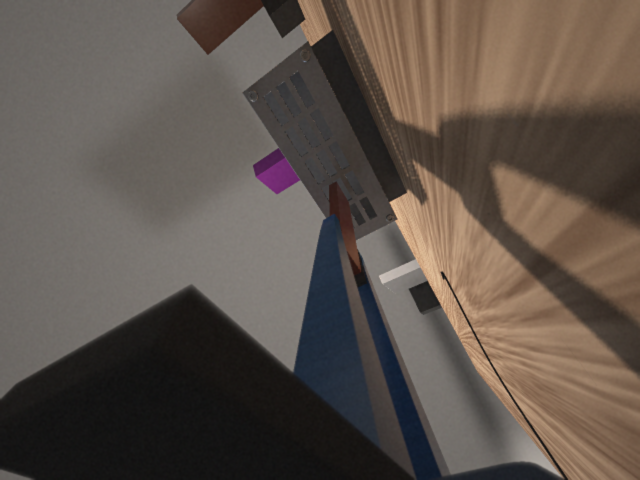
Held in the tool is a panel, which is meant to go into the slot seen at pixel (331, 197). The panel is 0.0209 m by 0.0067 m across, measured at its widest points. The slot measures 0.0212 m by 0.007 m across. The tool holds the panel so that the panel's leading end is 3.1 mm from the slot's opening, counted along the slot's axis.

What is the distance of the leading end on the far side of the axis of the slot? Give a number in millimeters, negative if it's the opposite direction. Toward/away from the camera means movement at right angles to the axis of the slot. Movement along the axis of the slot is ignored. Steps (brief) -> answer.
Leading end at (339, 193), slot at (331, 197)
Gap along the axis ≈ 3.1 mm
Pushed straight in, it lands at (338, 192)
Its miss has a component of 3.4 px toward the camera
Scale that way ≈ 1.16 px/mm
Offset = 3.4 / 1.16 = 2.9 mm
=> -2.9
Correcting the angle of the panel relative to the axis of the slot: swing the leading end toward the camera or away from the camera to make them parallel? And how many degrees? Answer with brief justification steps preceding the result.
Leading end at (339, 193)
50 mm back along its center line: (342, 224)
If it were straight, that would be at (344, 222)
The difference has a component of 1.9 px away from the camera
At about 1.4 px/mm, that's 1.9 / 1.4 = 1.4 mm
Its tail end leans asin(1.4 / 50) = 2° that way, so its leading end points toward the camera
=> 2 deg away
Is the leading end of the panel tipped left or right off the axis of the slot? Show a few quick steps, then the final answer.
Leading end at (339, 193)
50 mm back along its center line: (342, 224)
If it were straight, that would be at (344, 222)
The difference has a component of 2.6 px left
At about 1.59 px/mm, that's 2.6 / 1.59 = 1.6 mm
Its tail end leans asin(1.6 / 50) = 2° that way, so its leading end points right
=> Right
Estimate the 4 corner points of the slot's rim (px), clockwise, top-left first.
(320, 188), (328, 184), (341, 205), (333, 209)
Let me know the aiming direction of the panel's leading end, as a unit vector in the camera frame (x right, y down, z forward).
[0.02, -0.54, 0.84]
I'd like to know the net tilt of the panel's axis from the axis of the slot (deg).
2
